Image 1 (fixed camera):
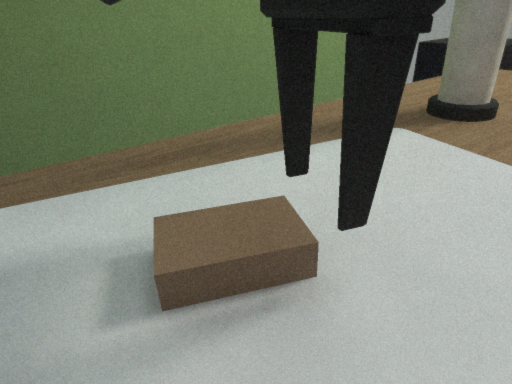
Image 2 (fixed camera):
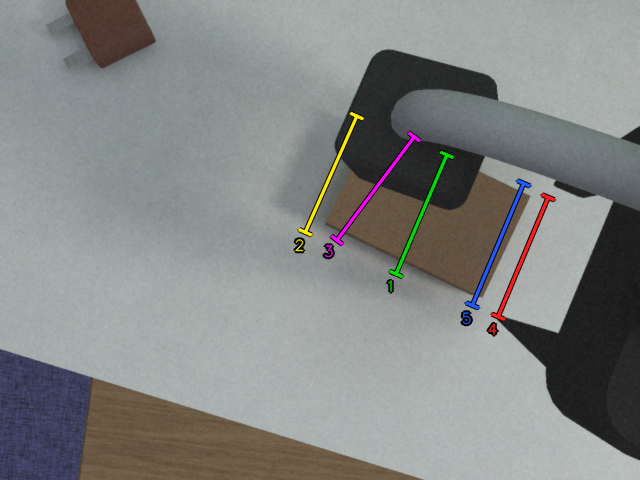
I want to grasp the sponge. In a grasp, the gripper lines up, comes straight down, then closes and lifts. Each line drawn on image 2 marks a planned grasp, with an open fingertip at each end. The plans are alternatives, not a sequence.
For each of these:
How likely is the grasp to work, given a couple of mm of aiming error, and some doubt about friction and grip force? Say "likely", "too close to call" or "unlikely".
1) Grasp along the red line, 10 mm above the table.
unlikely
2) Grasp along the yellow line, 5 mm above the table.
unlikely
